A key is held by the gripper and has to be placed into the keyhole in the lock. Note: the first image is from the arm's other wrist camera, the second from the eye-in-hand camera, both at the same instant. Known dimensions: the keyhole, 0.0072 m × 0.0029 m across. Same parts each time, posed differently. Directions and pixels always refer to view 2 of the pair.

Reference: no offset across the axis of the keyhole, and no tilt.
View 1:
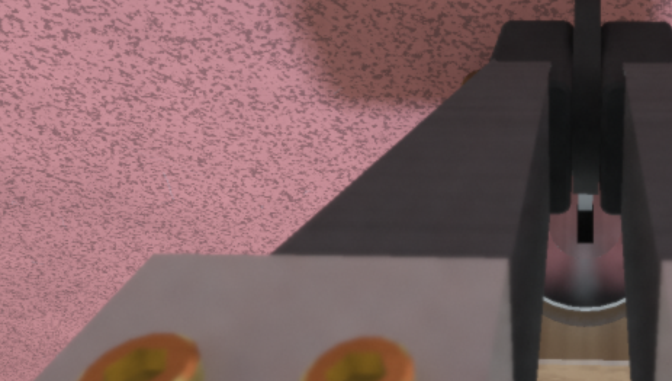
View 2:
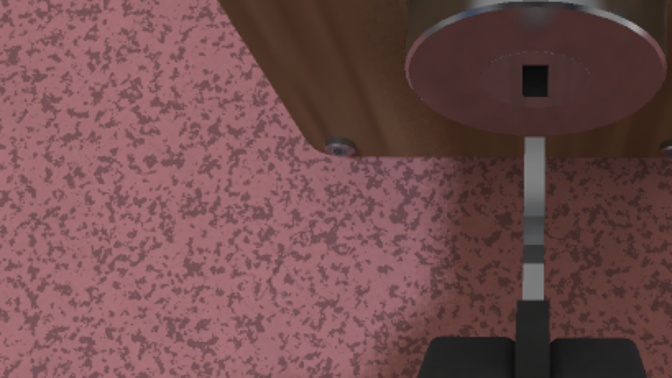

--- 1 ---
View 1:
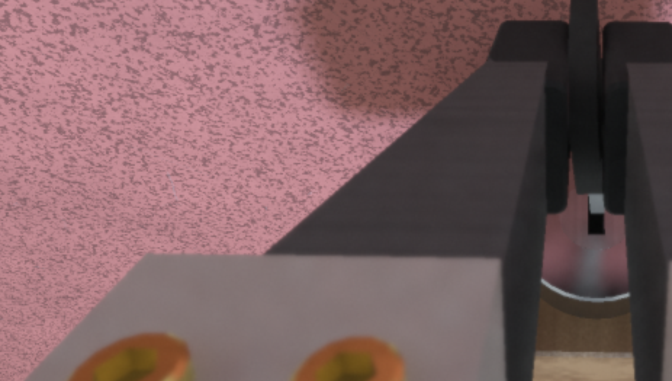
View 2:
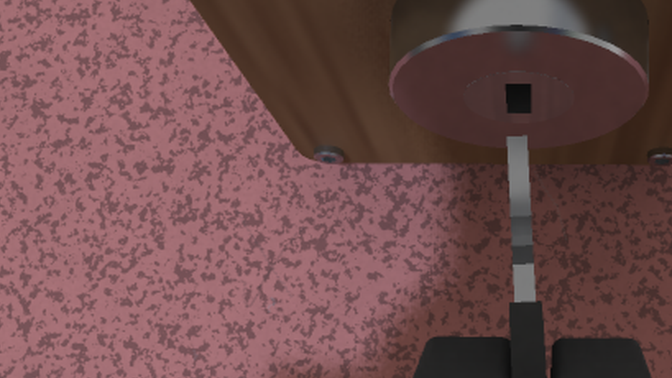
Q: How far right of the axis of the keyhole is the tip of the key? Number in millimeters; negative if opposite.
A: -0.1

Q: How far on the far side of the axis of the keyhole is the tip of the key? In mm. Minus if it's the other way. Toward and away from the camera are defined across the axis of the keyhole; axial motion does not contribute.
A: -1.4

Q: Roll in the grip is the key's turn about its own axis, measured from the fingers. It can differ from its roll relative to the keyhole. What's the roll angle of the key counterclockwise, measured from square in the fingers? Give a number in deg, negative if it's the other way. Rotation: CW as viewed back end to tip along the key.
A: 0

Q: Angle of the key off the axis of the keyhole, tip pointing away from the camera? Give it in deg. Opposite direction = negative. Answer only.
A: 0

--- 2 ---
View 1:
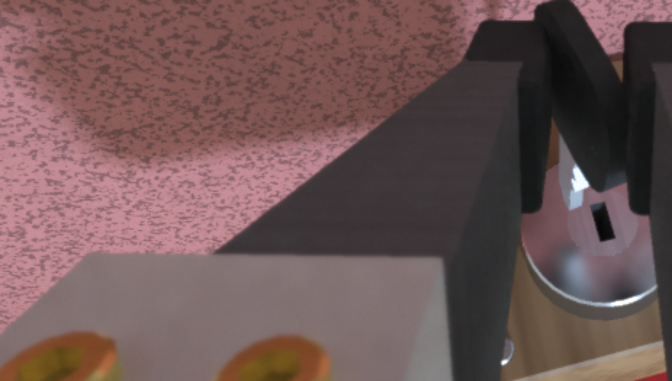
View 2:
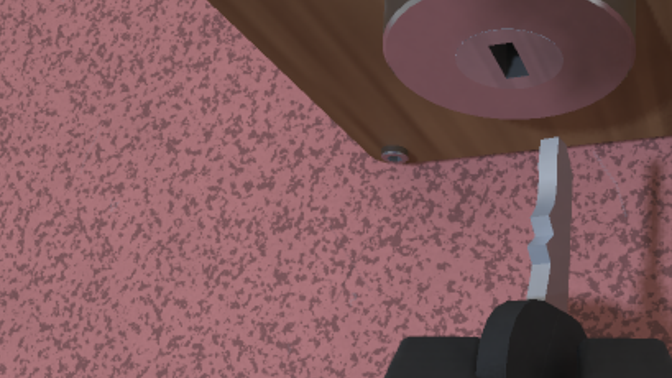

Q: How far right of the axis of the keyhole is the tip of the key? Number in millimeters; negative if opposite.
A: 5.2

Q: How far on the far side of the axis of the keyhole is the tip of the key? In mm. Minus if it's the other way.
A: -1.7

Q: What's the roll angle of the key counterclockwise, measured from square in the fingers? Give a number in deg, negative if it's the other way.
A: 26

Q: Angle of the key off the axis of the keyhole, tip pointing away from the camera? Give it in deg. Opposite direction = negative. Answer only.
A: -1
